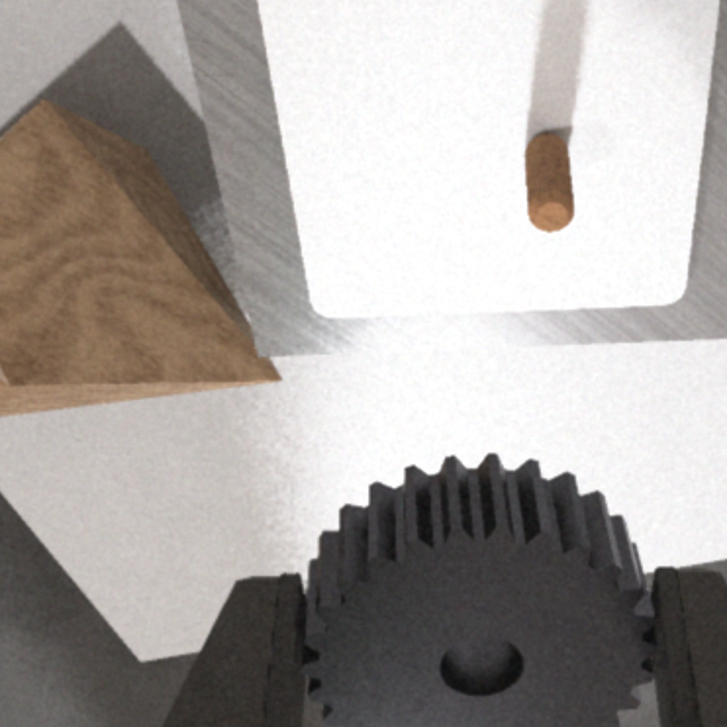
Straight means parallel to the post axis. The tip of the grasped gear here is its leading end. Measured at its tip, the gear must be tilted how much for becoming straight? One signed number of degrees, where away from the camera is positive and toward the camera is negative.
-9°
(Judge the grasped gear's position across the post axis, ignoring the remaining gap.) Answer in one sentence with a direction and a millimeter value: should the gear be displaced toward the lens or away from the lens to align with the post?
It should be displaced 15.0 mm away from the lens.
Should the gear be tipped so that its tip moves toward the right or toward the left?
Its tip should move toward the right.
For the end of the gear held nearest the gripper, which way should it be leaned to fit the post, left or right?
left
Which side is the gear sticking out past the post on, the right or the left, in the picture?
left
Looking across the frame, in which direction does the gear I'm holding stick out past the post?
To the left.
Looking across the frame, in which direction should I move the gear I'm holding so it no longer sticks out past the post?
To the right.
